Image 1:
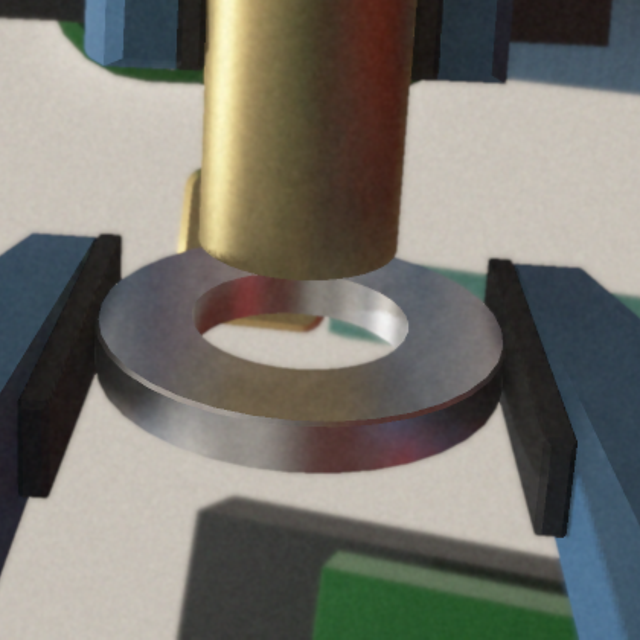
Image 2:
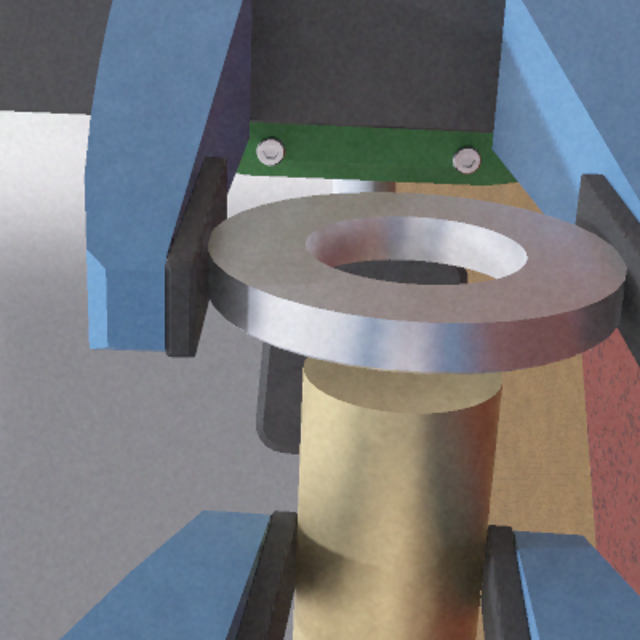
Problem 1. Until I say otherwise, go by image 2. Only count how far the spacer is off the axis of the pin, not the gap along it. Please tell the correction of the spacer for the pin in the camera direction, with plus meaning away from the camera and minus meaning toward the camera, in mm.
-2 mm

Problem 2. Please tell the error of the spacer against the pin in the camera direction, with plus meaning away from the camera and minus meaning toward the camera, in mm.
+2 mm
